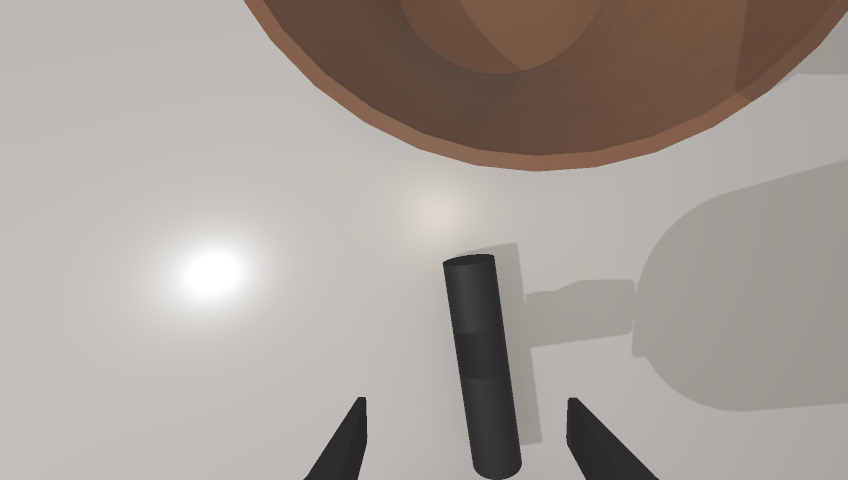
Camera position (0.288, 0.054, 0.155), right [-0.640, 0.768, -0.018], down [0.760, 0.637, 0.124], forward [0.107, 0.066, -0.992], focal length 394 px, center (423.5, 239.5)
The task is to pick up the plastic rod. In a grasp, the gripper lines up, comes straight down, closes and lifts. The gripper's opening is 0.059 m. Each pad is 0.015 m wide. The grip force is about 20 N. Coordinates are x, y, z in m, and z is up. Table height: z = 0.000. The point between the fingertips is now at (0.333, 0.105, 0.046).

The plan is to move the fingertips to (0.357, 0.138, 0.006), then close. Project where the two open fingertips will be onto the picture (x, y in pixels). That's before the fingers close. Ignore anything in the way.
(407, 453) and (552, 454)

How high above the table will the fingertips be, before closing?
0.006 m

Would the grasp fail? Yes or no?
No

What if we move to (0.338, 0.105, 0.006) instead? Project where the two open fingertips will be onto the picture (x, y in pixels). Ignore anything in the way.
(374, 371) and (523, 371)

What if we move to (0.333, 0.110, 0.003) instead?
(392, 365) and (539, 365)

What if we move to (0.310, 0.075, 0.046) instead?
(334, 297) and (542, 296)
